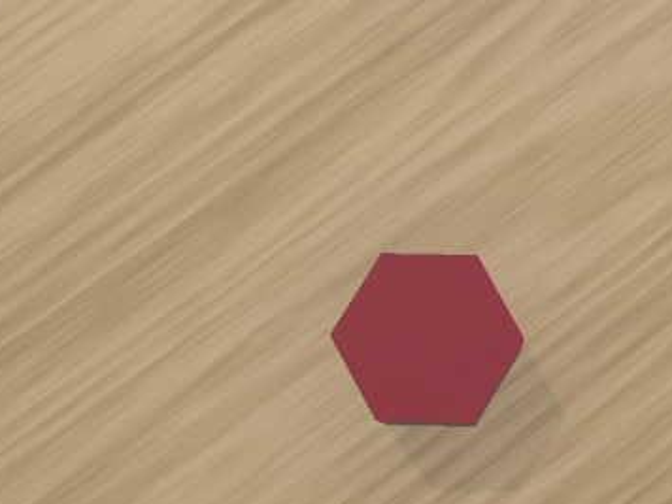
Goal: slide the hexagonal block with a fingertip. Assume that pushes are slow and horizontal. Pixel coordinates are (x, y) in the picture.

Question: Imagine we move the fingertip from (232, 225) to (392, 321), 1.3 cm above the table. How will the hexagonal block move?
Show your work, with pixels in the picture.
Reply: In the picture, it goes mostly right.
The center of mass is at (430, 344).
The push's line passes through the center of mass.
Pushing right, through the center of mass, slides it with almost no turn.
Answer: It slides along with almost no turn.
